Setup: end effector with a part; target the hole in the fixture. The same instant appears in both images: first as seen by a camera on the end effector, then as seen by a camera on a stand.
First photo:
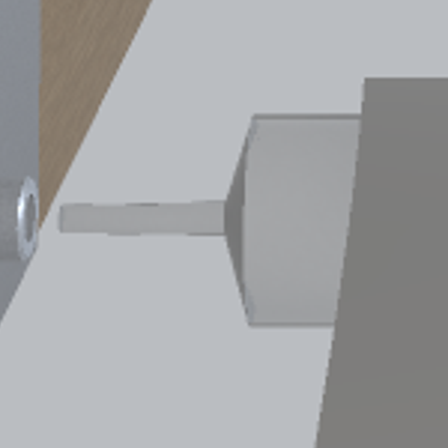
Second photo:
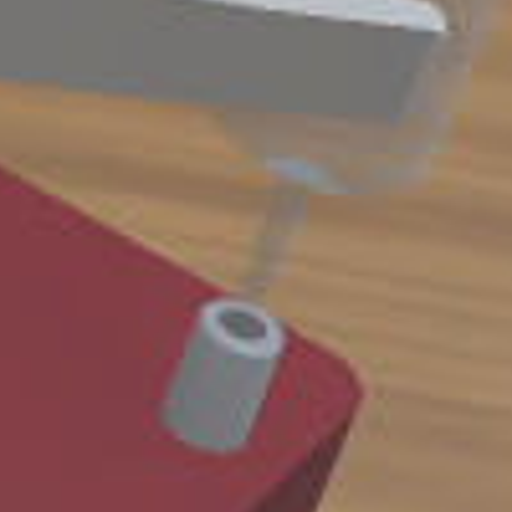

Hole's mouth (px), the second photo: (242, 324)
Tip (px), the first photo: (61, 219)
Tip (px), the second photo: (251, 297)
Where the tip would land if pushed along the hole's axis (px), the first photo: (29, 219)
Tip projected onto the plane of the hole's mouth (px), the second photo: (241, 324)
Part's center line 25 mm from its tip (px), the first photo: (290, 218)
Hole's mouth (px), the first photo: (30, 218)
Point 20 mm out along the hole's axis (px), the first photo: (213, 218)
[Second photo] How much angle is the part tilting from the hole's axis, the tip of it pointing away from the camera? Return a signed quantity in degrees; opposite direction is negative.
-0.1
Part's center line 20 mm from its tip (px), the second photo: (315, 134)
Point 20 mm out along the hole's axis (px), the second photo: (306, 163)
